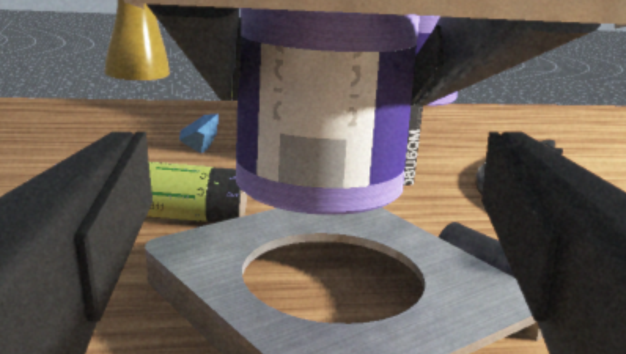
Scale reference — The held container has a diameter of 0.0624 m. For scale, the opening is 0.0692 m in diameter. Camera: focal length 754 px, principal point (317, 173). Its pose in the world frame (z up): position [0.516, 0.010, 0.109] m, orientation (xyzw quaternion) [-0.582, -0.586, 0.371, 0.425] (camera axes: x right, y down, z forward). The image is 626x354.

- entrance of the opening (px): (333, 273)
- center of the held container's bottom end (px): (318, 186)
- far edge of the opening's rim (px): (335, 233)
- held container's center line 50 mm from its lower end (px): (327, 53)
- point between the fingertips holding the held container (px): (323, 84)
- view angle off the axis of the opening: 61.3°
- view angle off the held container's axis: 70.7°
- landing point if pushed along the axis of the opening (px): (313, 260)
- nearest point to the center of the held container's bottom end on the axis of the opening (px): (340, 197)
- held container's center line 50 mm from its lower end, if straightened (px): (328, 54)

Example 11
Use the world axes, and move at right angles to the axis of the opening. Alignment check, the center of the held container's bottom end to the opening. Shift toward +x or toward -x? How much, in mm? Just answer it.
+x, 10 mm

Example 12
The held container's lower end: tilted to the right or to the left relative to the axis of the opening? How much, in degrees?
right, 0.7°

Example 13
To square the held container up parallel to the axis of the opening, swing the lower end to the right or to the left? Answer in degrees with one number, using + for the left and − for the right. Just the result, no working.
+0.7

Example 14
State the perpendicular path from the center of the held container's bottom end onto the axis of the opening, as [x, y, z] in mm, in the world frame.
[10.0, 7.3, 0.0]

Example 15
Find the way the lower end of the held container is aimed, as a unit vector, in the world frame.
[0.05, 0.01, -1.00]

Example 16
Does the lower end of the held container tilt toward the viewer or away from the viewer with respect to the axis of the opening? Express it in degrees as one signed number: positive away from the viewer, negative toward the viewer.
-3.0

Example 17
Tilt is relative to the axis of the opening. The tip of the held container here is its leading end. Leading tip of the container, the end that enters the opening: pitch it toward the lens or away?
Away

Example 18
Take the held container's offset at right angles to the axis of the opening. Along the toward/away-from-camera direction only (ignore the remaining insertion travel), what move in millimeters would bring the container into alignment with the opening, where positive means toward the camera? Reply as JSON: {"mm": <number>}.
{"mm": 9}

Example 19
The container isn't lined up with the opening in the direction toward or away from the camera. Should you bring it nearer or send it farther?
Nearer
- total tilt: 3.0°
